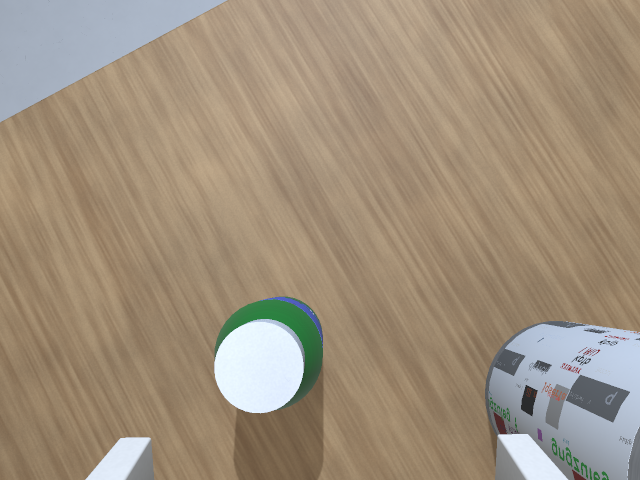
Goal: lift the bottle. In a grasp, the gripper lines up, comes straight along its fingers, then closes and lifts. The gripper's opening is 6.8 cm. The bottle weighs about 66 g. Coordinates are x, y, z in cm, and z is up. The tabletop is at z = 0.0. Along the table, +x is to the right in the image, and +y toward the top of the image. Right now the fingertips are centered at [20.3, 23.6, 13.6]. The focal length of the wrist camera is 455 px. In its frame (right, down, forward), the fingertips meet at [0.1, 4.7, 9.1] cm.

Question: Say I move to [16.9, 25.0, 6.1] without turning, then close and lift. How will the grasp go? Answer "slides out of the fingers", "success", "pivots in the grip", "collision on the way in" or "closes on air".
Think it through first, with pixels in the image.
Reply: Open fingertips: [139, 351] and [325, 349]
Their height above the table: 6.1 cm
Way in: clear.
The fingers overlap it by 2.7 cm from their tips.
Width at the pads: 3.9 cm
Once gripped, the pads press on it about 30° from head-on.
Weight: about 66 g
Center of mass: [274, 347]
The pads can hold that.
Answer: success

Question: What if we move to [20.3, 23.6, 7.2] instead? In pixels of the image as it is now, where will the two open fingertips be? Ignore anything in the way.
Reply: [223, 397] and [423, 395]
